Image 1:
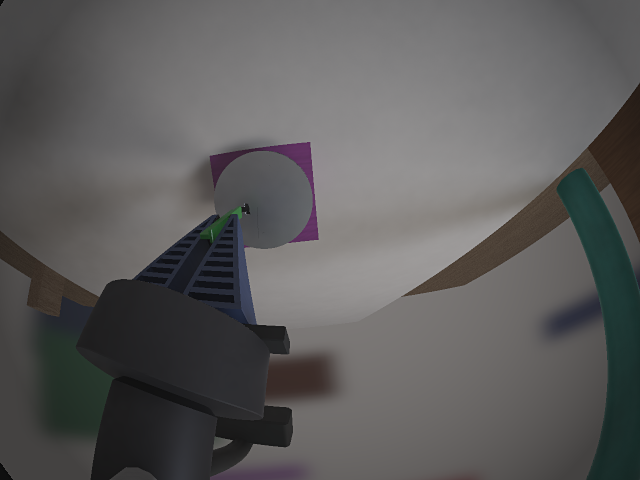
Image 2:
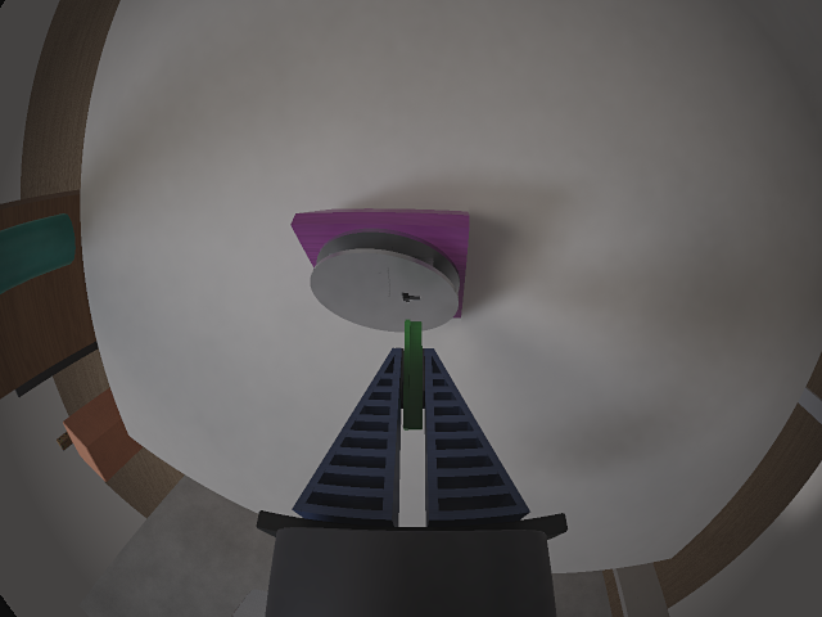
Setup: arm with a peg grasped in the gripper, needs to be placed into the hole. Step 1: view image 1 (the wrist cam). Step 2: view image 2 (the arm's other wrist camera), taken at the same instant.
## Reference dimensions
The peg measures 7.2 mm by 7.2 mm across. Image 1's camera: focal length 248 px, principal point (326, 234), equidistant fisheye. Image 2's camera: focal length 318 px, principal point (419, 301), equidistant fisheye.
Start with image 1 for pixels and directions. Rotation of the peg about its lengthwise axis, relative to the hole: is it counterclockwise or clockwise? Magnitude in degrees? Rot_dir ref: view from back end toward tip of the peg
clockwise, 4 deg
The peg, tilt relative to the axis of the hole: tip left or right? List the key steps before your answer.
Tip at (236, 211)
30 mm back along its center line: (218, 226)
If it were straight, that would be at (224, 226)
The difference has a component of 6.1 px left
At about 1.75 px/mm, that's 6.1 / 1.75 = 3.5 mm
Its back end leans asin(3.5 / 30) = 7° that way, so its tip points right
Final answer: right
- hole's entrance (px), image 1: (243, 209)
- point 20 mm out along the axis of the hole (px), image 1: (237, 217)
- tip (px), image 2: (413, 322)
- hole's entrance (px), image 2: (411, 298)
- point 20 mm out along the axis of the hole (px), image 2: (405, 340)
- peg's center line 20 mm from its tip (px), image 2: (413, 367)
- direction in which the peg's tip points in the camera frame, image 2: [0.00, -0.86, 0.50]
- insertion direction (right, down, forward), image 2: [0.12, -0.86, 0.49]
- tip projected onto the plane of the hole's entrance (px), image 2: (416, 300)
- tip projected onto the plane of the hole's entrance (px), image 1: (240, 207)
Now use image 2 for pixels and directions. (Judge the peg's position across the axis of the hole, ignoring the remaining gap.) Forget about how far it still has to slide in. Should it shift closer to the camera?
Yes
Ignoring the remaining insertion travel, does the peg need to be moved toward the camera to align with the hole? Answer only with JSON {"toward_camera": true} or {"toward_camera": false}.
{"toward_camera": true}
